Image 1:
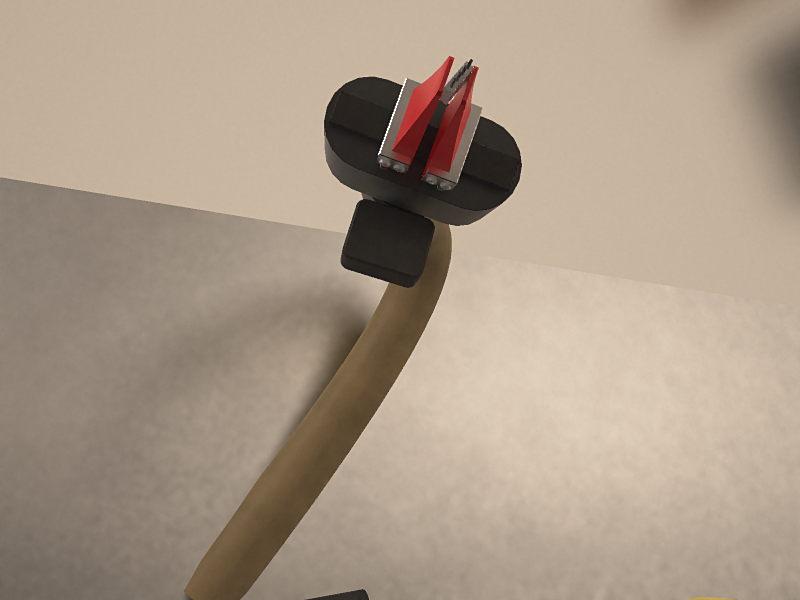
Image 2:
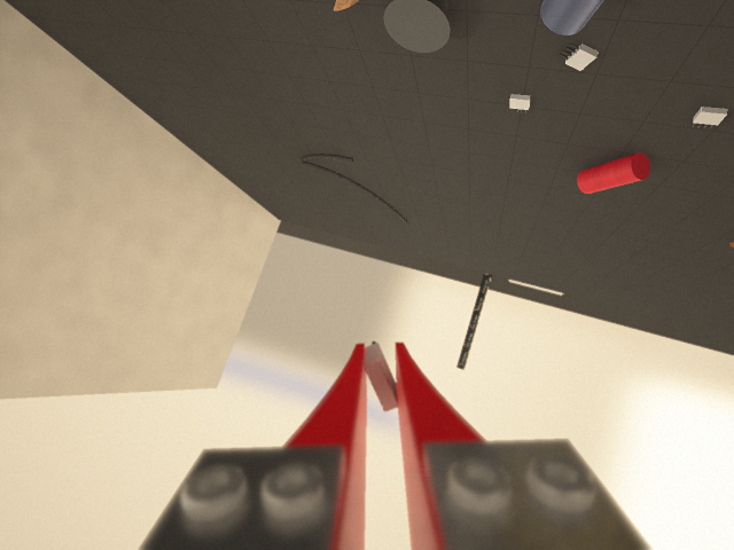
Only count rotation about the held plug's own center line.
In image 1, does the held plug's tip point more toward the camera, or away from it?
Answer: toward

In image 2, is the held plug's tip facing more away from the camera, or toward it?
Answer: away

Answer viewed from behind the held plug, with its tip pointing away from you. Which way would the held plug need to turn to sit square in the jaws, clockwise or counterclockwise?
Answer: clockwise
